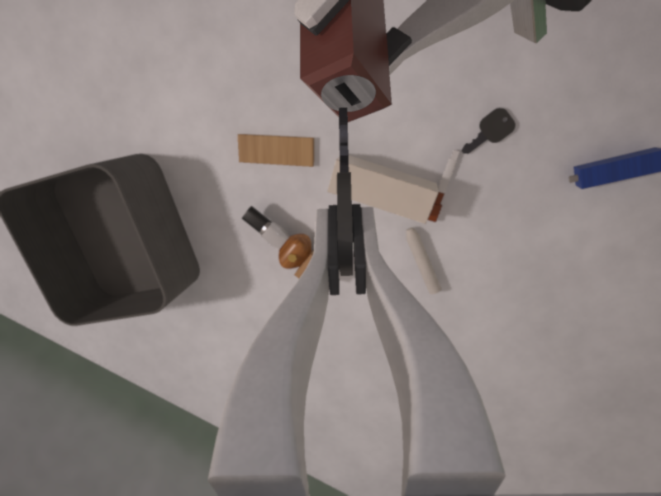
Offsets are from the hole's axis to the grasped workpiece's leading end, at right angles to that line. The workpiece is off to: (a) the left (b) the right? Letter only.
a
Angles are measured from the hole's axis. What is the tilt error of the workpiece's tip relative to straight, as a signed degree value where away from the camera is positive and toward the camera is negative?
-3°
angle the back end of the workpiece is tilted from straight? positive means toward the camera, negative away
-3°
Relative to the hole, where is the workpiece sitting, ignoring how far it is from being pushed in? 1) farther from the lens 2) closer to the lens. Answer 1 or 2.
1
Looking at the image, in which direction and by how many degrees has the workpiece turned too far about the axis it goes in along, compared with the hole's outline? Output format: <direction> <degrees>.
clockwise 29
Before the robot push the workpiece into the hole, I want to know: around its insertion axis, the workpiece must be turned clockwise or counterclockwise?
Counterclockwise
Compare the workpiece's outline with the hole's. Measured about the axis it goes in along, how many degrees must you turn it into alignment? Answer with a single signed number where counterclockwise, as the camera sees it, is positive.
+29 degrees
